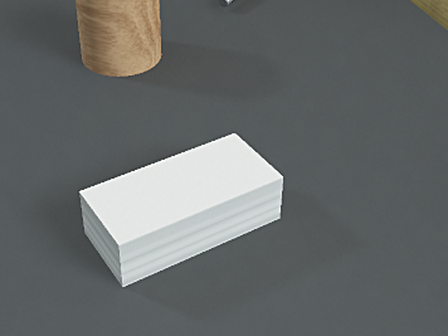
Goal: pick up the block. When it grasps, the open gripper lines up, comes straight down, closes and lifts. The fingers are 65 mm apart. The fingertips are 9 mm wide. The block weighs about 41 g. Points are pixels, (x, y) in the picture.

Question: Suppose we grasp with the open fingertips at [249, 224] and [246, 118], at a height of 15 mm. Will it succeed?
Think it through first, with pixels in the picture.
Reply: Way in: clear.
The fingers overlap it by 6 mm from their tips.
They meet a corner or a slope.
That's too steep for friction to hold.
Answer: No
